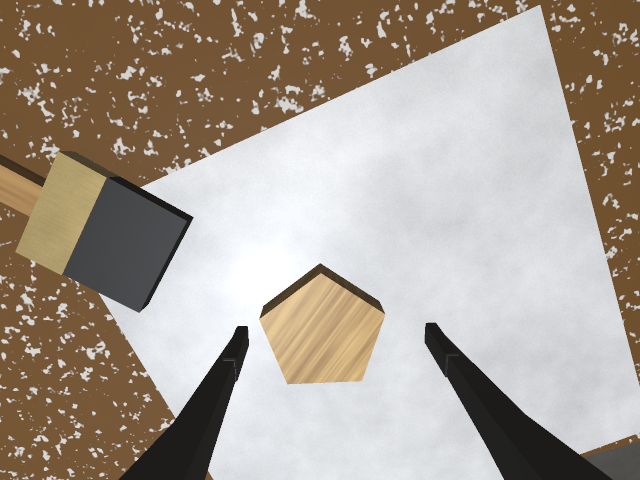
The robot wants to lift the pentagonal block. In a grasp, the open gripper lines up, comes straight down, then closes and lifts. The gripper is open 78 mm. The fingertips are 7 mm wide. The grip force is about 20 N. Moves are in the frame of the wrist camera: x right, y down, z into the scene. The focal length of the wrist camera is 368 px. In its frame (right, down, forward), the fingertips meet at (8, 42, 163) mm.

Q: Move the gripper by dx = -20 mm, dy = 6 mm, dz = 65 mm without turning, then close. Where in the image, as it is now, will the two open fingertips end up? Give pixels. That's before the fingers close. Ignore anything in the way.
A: (237, 318) and (362, 315)

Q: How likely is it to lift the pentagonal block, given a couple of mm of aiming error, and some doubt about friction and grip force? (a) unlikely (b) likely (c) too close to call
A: a

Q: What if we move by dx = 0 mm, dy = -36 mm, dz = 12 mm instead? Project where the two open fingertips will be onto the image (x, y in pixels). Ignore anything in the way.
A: (253, 252) and (417, 250)

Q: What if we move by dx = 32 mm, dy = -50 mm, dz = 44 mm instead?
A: (321, 225) and (459, 224)

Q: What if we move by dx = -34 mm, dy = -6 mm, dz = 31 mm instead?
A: (194, 309) and (342, 307)

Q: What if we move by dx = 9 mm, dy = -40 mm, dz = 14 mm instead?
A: (273, 244) and (435, 242)

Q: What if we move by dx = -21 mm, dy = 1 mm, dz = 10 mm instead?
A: (208, 332) and (373, 329)

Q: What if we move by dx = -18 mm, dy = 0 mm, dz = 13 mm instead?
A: (216, 328) and (380, 325)

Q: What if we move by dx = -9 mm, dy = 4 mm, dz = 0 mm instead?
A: (227, 344) and (403, 341)
